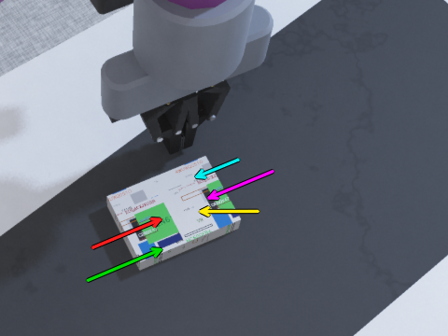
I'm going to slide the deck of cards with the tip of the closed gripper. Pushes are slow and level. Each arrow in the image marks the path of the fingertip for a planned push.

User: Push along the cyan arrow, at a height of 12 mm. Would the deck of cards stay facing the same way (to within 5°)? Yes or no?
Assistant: No
